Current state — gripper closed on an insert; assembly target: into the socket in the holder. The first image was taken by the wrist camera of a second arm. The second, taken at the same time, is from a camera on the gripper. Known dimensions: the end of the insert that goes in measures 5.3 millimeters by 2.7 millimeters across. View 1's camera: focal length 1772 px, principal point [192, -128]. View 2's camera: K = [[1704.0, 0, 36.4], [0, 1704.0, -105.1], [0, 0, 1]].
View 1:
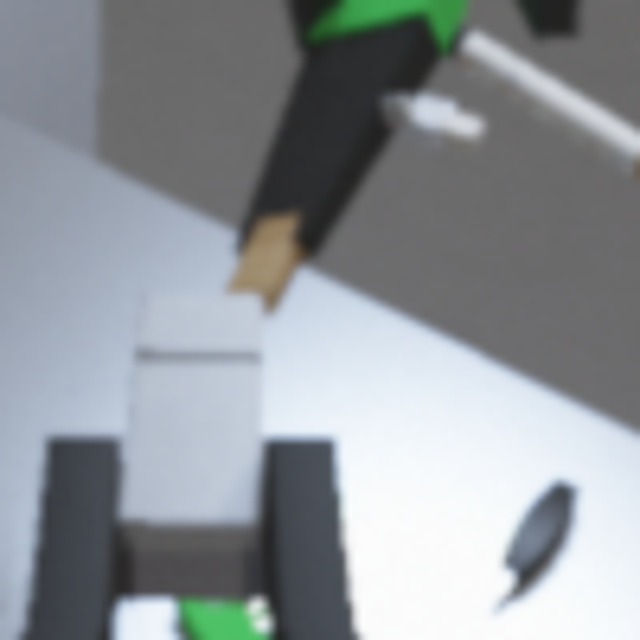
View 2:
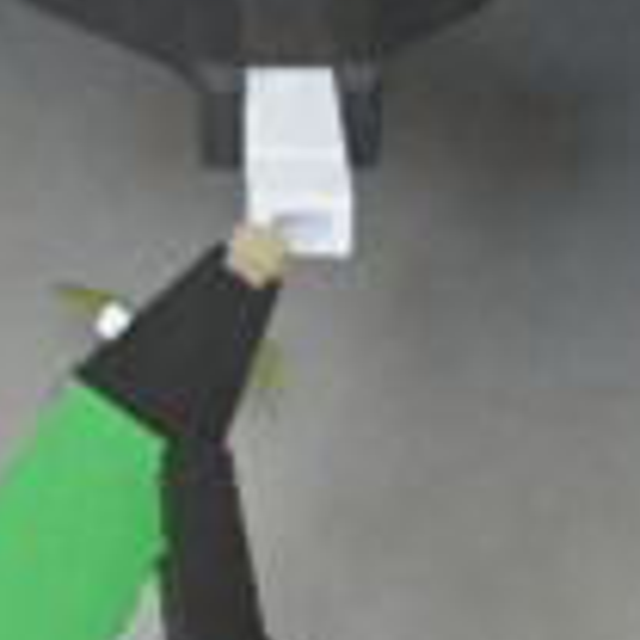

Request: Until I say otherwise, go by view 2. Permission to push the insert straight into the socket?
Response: Not yet. Swing the insert's back end 18° right and 10° away from the camera, pivoting on its tip. Turn it 27° counterclockwise, as seen from its back end. Move the insert 3.4 mm right. Then guide it straight in.

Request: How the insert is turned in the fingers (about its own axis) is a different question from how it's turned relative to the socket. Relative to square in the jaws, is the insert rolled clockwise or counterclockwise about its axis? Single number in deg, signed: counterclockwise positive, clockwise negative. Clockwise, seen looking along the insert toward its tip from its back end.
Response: -27

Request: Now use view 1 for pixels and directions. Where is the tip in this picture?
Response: [248, 306]

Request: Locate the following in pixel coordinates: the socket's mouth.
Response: [202, 327]

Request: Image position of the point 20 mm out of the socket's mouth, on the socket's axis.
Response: [209, 188]

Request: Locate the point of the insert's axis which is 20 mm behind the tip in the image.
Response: [323, 153]

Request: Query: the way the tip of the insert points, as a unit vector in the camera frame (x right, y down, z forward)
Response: [-0.35, 0.46, -0.81]

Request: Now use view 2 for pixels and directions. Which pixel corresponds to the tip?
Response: [265, 241]

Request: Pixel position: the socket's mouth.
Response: [301, 227]

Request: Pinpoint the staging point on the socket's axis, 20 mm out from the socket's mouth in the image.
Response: [316, 364]

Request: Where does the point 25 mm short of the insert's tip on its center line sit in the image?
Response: [176, 372]

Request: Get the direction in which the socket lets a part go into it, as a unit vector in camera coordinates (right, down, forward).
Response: [0.08, -0.39, 0.92]

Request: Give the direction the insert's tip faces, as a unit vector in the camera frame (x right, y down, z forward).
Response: [0.40, -0.23, 0.89]

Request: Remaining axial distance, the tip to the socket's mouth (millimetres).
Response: 2.6 mm

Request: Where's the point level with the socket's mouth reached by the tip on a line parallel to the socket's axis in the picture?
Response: [264, 225]

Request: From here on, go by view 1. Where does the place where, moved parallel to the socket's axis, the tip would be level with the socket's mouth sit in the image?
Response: [247, 327]
